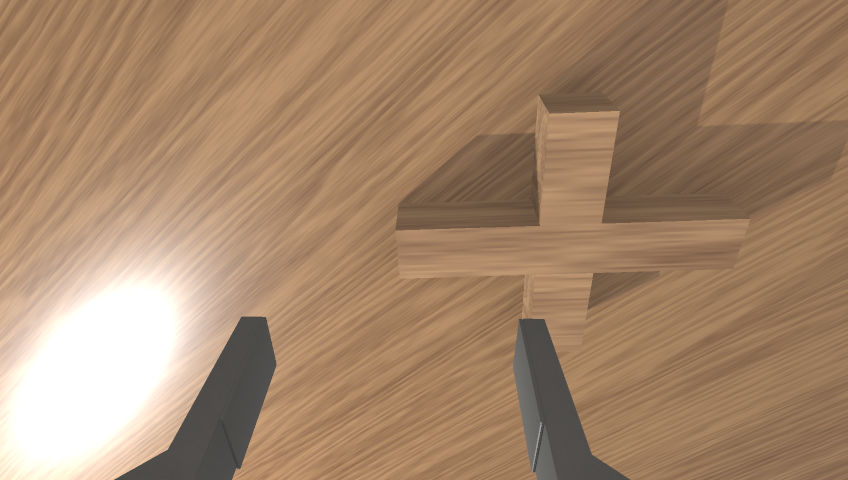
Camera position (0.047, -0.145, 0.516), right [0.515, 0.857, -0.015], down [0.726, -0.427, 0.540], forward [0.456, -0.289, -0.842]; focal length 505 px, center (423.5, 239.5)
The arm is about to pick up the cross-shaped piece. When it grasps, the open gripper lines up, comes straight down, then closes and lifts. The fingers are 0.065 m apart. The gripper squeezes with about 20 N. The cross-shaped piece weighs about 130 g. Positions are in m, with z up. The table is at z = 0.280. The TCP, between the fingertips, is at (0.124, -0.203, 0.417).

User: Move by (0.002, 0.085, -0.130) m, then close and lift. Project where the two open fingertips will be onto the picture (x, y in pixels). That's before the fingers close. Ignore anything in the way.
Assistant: (503, 61) and (652, 61)

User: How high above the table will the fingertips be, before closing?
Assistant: 0.007 m

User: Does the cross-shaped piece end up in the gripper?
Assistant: No.
